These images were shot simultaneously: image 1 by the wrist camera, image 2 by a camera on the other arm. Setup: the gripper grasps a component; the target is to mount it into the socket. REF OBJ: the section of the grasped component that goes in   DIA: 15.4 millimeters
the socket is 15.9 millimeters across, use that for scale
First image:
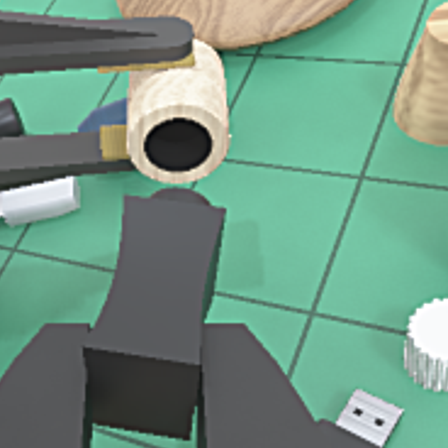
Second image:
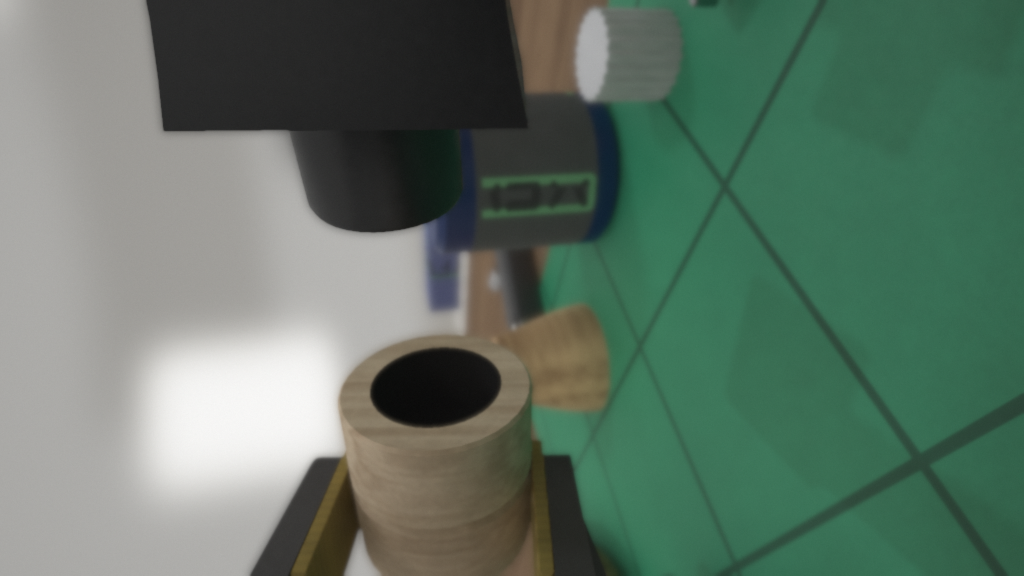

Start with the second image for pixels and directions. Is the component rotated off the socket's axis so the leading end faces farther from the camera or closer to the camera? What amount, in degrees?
Farther, 9.7°
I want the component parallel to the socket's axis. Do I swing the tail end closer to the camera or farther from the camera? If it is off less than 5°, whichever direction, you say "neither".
Farther
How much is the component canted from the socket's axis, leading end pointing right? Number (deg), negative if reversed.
2.1
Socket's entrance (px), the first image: (178, 146)
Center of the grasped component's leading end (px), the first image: (179, 213)
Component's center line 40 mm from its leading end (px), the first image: (145, 378)
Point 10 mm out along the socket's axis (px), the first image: (178, 177)
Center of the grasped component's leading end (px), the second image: (387, 195)
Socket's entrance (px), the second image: (436, 383)
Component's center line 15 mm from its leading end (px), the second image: (362, 35)
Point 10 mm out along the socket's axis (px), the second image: (430, 311)
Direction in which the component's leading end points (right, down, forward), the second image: [0.01, 0.80, 0.60]
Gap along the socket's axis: 23.7 mm
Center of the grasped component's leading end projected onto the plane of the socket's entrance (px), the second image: (409, 384)
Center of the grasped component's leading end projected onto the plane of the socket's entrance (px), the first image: (177, 134)
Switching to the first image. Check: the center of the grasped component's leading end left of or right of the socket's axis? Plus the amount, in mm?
Left, 0.1 mm
